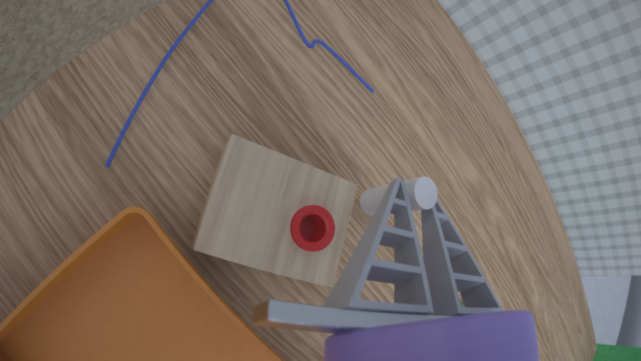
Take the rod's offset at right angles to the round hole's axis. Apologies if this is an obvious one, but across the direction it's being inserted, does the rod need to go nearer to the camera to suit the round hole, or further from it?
nearer

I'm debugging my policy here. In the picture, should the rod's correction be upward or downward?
Downward
